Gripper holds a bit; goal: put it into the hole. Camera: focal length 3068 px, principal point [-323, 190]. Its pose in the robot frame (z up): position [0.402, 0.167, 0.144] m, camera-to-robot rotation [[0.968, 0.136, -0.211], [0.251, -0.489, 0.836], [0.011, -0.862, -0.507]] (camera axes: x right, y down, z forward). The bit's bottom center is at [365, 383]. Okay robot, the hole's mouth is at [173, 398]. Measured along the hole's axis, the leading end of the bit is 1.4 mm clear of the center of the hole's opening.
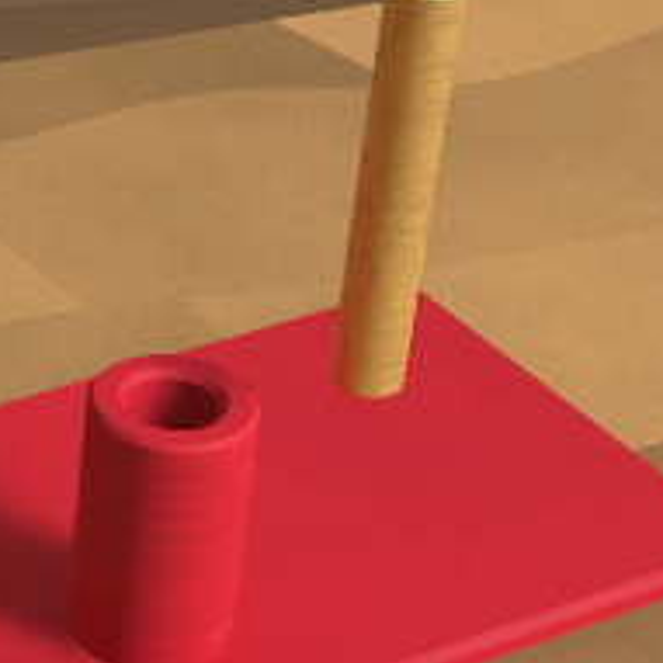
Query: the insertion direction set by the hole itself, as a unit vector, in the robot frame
[0.00, 0.00, -1.00]
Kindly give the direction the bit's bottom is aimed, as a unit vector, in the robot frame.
[0.00, -0.02, -1.00]
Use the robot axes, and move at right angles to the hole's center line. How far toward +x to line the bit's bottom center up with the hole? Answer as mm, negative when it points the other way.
-12.8
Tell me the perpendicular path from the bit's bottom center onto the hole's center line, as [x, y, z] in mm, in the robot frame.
[-12.8, -3.3, 0.0]
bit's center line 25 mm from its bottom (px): [414, 64]
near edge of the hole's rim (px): [168, 425]
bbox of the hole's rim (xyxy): [125, 371, 221, 425]
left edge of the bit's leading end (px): [335, 379]
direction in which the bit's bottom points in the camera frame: [-0.02, 0.87, 0.49]
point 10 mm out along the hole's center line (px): [187, 277]
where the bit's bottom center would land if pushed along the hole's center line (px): [362, 400]
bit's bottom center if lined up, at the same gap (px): [175, 381]
